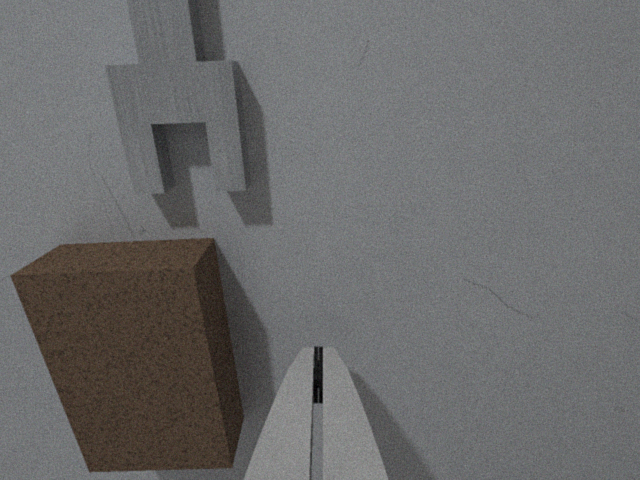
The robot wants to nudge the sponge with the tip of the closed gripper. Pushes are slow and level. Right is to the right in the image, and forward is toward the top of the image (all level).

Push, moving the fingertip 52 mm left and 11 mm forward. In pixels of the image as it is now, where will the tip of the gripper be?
(184, 333)

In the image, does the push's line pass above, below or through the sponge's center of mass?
Above it

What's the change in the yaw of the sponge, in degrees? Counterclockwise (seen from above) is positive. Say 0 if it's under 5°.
12

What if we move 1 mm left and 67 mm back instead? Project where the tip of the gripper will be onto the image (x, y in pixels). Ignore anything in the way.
(316, 474)

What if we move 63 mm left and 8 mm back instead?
(162, 373)
